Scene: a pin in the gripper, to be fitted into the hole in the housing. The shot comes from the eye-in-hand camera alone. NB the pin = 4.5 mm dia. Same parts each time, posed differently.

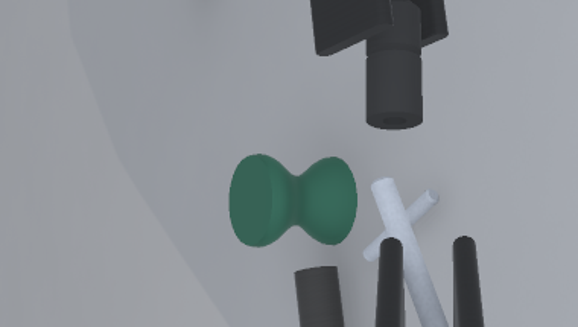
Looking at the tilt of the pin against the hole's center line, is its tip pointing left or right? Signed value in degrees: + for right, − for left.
-19
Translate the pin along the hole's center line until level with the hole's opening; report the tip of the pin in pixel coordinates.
[380, 121]

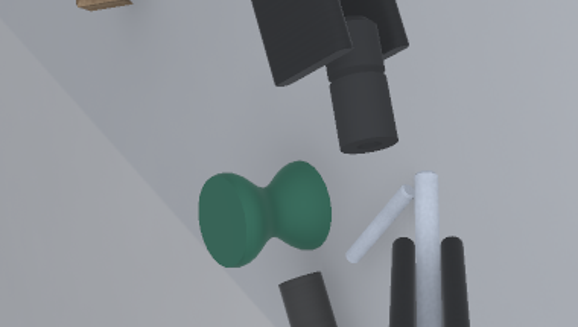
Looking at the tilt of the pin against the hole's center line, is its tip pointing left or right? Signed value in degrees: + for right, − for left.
10
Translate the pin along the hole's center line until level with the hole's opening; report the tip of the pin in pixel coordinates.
[420, 141]

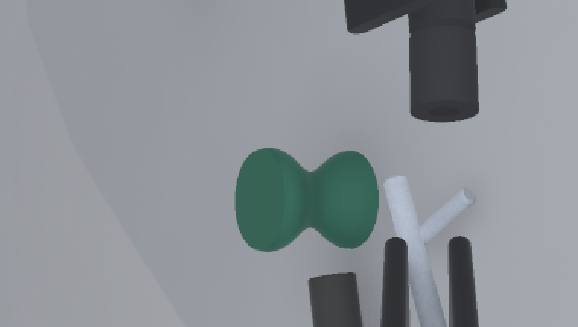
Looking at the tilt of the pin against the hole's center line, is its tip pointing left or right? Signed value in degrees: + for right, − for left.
-14
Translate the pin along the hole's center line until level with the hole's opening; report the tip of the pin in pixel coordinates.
[394, 165]

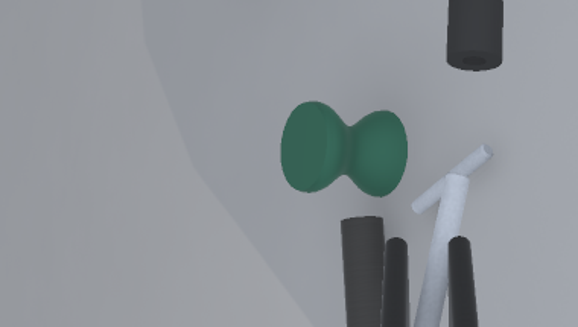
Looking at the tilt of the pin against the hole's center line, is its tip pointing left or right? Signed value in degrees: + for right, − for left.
10
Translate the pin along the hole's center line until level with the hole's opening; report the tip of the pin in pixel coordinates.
[462, 60]

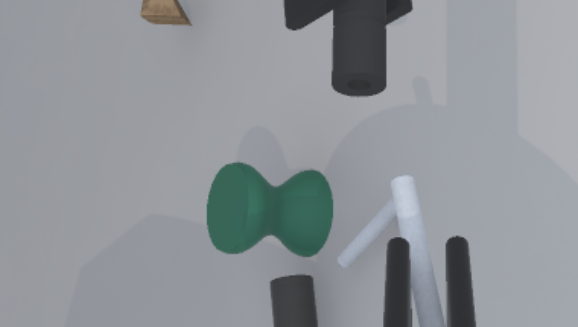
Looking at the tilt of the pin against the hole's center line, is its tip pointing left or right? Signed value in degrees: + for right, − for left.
-10
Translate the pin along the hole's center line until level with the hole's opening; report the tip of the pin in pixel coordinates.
[400, 83]

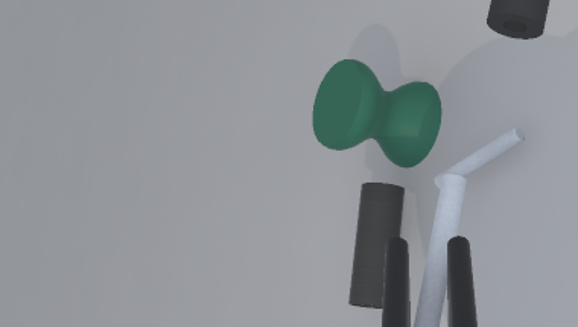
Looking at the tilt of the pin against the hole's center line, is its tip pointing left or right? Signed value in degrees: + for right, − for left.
-2
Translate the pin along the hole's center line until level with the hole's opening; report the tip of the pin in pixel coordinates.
[485, 37]
